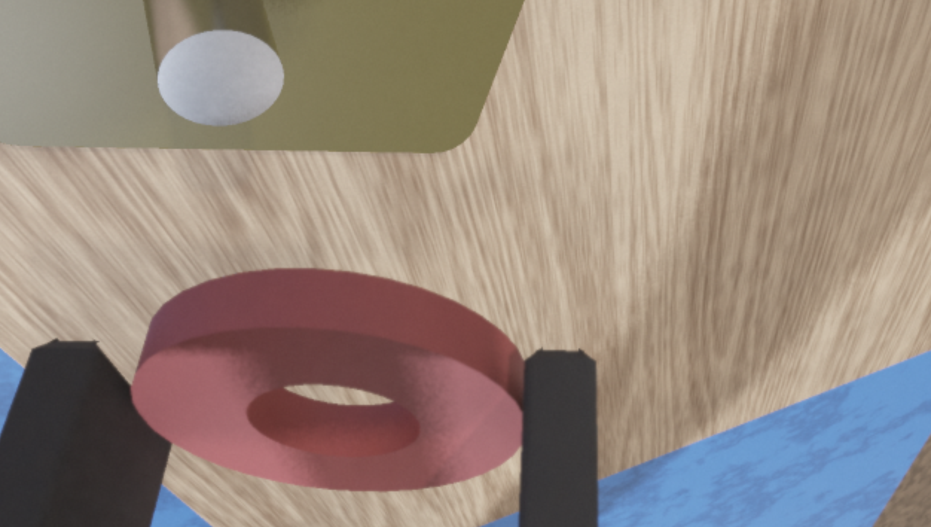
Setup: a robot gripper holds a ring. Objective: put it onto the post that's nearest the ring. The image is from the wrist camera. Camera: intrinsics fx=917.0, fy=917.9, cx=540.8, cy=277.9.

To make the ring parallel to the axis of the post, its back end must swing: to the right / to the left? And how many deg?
Right, 21 degrees
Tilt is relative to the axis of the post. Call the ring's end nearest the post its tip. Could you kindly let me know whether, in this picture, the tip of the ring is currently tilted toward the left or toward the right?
The tip is tilted toward the right.
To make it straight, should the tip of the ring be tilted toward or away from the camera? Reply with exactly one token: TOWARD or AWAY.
AWAY
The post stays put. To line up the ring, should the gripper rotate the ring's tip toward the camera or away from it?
Rotate the tip 4° away from the camera.
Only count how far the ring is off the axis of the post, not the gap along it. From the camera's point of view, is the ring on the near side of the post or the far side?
The far side.
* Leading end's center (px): [343, 369]
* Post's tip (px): [222, 80]
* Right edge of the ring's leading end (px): [526, 380]
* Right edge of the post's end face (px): [282, 69]
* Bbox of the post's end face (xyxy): [158, 30, 283, 125]
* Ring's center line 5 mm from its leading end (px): [335, 416]
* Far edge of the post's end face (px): [234, 124]
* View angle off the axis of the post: 40 degrees
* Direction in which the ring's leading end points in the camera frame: [0.02, -0.84, 0.55]
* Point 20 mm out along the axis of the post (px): [250, 197]
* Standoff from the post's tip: 43.9 mm
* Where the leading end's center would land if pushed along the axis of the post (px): [263, 80]
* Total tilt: 22 degrees
